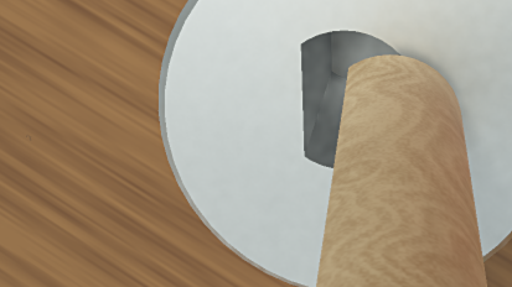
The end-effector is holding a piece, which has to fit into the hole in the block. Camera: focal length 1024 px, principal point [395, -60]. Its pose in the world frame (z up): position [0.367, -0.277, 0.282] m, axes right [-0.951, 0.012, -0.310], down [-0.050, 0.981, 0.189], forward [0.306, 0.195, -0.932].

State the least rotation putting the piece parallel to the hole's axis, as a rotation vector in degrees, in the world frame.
[1, 2, 0]

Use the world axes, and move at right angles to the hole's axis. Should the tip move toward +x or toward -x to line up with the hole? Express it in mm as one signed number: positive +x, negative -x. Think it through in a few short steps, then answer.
Move to the right ≈ -9.3 mm, along [-0.94, 0.19, -0.26]
Move away from the viewer ≈ -1.8 mm, along [0.19, 0.98, 0.05]
x: -9.3 × -0.94 + -1.8 × 0.19 = 8.4 mm
=> 8.4

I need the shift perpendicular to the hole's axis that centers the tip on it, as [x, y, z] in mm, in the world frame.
[8.4, -3.6, 2.4]

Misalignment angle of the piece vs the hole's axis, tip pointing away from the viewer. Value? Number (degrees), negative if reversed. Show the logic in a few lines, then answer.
Tip at [390, 122]
50 mm back along its center line: [386, 257]
If it were straight, that would be at [374, 251]
The difference has a component of 3.8 px away from the viewer
At about 6.38 px/mm, that's 3.8 / 6.38 = 0.6 mm
Its tail end leans asin(0.6 / 50) = 1° that way, so its tip points toward the viewer
=> -1

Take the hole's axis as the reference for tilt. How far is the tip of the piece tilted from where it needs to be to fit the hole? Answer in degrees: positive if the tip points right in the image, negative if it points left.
-2°

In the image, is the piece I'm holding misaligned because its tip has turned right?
No

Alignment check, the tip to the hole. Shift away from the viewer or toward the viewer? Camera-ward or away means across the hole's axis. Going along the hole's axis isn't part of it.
Toward

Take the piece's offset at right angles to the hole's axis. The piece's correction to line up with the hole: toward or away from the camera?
Toward

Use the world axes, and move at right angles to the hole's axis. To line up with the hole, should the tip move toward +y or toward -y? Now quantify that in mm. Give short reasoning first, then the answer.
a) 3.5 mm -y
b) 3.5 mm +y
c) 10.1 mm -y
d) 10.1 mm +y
Move to the right ≈ -9.3 mm, along [-0.94, 0.19, -0.26]
Move away from the viewer ≈ -1.8 mm, along [0.19, 0.98, 0.05]
y: -9.3 × 0.19 + -1.8 × 0.98 = -3.5 mm
=> a

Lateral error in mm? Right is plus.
9.3 mm

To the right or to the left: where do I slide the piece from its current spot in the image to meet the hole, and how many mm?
To the left, 9.3 mm

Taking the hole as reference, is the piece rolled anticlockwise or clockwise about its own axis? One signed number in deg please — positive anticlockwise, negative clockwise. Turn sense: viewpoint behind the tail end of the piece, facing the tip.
0

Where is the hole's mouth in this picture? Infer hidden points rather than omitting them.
[345, 101]

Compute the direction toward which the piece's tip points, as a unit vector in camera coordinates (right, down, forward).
[0.01, -0.21, 0.98]

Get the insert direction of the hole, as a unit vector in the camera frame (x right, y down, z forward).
[0.04, -0.20, 0.98]

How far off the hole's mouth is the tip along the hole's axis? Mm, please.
1.8 mm

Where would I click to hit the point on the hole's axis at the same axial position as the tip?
[344, 104]

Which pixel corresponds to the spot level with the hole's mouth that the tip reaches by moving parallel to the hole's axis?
[391, 118]
